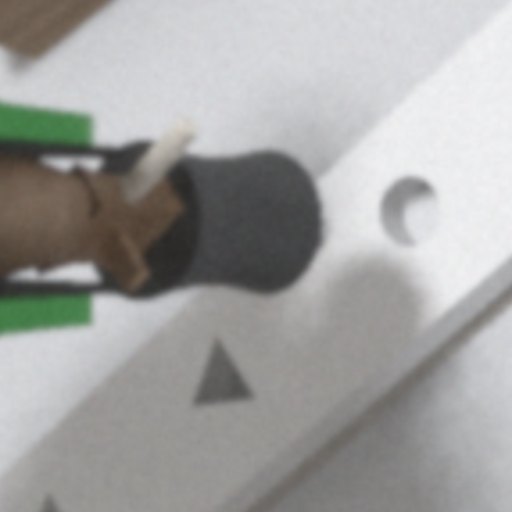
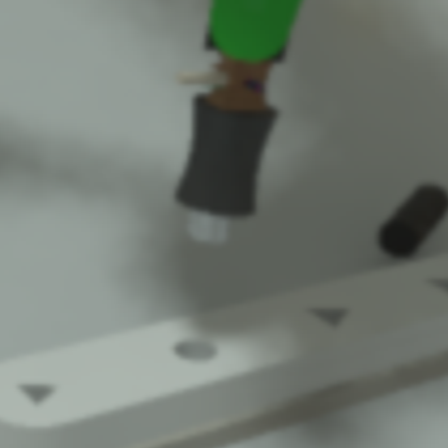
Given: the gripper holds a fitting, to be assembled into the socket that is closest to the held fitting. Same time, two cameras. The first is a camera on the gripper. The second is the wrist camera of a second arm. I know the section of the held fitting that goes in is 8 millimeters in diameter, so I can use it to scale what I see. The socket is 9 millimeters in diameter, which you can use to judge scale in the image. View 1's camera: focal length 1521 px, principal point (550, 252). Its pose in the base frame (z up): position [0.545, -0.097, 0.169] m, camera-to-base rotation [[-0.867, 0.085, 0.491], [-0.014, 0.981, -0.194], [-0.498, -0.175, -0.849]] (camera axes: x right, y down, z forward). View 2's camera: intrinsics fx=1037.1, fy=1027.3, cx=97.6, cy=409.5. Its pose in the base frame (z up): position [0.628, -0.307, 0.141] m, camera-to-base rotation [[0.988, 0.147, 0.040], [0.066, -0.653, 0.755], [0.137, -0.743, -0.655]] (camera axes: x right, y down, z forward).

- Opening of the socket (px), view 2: (195, 350)
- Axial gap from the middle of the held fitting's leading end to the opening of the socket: 24 mm
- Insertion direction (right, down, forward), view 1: [0.40, 0.03, 0.91]
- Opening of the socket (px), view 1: (409, 211)
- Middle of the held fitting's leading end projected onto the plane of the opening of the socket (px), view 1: (409, 232)

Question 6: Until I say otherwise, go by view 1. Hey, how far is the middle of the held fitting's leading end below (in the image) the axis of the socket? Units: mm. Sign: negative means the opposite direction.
+3
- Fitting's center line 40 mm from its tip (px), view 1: (18, 219)
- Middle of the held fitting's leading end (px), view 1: (304, 222)
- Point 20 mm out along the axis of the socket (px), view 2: (205, 260)

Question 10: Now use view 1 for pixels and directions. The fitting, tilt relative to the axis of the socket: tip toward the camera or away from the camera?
Toward
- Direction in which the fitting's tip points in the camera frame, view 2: [-0.15, 0.85, 0.51]
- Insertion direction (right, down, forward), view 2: [-0.04, 0.84, 0.53]

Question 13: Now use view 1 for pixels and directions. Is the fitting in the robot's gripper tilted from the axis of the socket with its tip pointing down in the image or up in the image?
Up
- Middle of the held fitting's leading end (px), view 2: (207, 235)
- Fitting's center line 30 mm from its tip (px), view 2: (242, 78)
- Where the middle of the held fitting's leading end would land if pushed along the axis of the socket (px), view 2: (195, 344)

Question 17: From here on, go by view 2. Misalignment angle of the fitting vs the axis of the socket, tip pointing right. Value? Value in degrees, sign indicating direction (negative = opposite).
-6

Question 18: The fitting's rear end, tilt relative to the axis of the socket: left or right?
Right
